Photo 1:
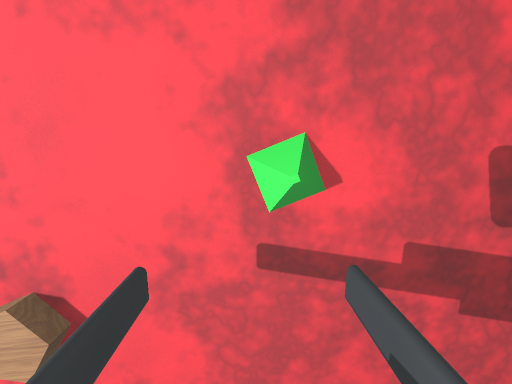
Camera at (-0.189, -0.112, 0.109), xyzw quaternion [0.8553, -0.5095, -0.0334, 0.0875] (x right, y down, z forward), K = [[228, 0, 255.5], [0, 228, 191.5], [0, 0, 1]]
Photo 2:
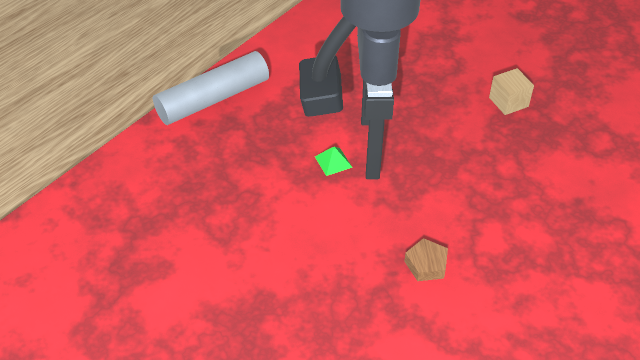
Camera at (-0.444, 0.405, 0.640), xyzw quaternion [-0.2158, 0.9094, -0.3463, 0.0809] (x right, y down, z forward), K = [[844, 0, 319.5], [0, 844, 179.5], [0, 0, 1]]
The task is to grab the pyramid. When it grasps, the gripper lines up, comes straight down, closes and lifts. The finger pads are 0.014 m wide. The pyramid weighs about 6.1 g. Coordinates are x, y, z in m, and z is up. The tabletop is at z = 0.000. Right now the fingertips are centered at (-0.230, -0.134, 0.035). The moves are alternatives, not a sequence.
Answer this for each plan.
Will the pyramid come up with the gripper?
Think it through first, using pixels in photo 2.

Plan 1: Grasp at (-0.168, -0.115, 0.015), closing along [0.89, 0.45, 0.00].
Open fingertips: (272, 156) and (340, 156)
Their height above the table: 0.015 m
Way in: clear.
The fingers overlap it by 0.006 m from their tips.
They meet a corner or a slope.
That's too steep for friction to hold.
Answer: No.

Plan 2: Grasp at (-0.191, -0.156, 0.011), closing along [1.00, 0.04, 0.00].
Open fingertips: (313, 131) and (374, 150)
Their height above the table: 0.011 m
Way in: clear.
Between the pads: nothing. They close 0.005 m to the side of it.
Answer: No.
